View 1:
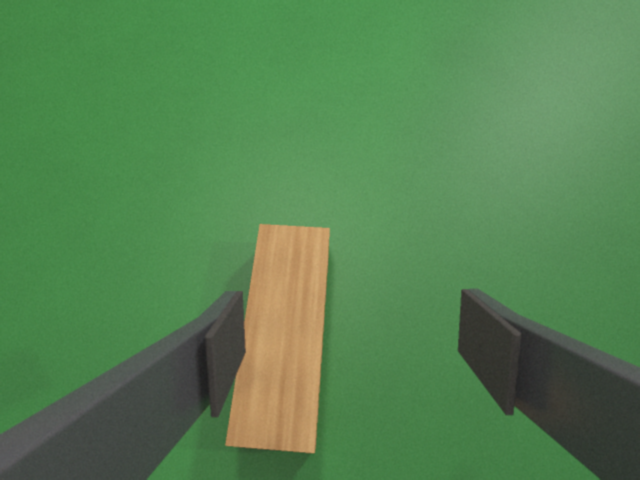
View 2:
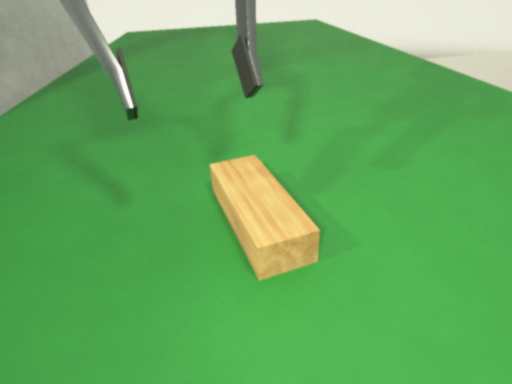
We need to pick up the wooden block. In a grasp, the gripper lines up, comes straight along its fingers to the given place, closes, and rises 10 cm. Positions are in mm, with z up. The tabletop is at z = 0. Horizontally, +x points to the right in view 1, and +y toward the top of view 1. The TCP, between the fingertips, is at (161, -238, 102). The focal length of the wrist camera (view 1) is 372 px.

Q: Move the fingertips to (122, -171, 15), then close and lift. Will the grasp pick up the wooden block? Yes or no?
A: Yes

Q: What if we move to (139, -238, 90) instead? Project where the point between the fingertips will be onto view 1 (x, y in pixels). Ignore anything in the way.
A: (292, 328)

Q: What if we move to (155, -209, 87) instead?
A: (333, 263)

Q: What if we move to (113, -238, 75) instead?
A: (236, 335)

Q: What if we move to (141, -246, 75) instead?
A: (301, 354)
